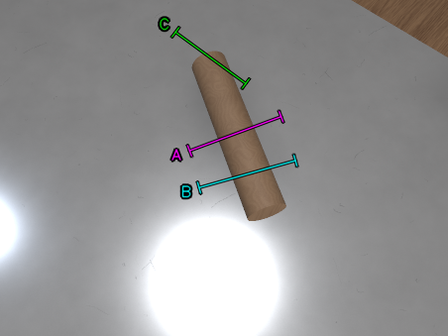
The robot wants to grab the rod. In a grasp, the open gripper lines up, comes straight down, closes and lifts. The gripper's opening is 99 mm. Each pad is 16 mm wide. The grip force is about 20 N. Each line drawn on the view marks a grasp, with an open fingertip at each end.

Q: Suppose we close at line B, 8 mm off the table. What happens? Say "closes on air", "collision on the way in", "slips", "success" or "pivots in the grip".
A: success
